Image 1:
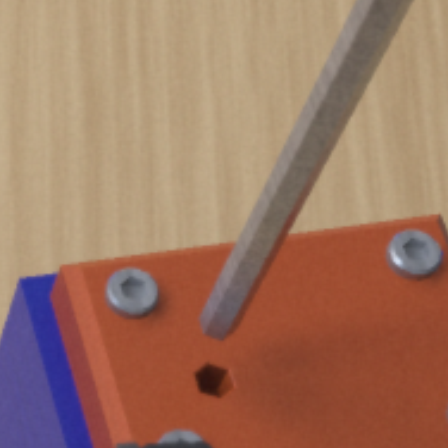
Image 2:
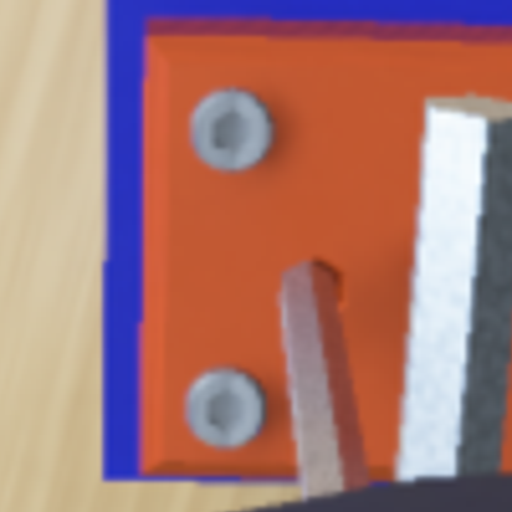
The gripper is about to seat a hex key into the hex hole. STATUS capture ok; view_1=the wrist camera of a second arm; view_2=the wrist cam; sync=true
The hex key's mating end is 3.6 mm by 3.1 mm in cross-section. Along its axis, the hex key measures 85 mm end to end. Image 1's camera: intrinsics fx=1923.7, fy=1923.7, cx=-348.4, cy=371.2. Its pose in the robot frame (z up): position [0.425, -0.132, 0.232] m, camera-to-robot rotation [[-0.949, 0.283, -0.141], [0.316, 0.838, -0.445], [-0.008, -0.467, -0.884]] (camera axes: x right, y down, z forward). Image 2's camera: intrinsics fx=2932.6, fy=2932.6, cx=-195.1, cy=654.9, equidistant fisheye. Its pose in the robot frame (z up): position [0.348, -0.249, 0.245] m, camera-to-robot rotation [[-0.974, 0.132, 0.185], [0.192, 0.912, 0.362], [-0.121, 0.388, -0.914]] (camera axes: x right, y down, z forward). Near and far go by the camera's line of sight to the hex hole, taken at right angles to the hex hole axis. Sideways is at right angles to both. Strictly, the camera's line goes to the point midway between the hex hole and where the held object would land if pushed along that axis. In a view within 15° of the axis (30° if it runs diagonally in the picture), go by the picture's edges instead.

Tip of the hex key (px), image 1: (216, 325)
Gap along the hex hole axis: 7.4 mm
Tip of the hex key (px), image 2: (306, 287)

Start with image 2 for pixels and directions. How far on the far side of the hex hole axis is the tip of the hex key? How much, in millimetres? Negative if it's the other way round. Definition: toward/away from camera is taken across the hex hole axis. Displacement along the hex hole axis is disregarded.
-2.3

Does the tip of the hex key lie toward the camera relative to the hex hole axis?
Yes
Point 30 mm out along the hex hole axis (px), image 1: (304, 214)

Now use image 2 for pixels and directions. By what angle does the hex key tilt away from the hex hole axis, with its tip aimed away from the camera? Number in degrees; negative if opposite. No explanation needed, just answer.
0
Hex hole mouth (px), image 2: (317, 288)
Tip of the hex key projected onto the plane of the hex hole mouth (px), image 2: (301, 255)
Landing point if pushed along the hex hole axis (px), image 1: (197, 362)
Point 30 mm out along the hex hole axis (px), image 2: (342, 440)
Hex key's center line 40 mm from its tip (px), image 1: (349, 69)
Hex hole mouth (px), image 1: (214, 380)

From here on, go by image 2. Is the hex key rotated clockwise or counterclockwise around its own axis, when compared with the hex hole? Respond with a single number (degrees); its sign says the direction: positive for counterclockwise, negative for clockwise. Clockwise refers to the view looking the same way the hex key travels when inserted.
-2
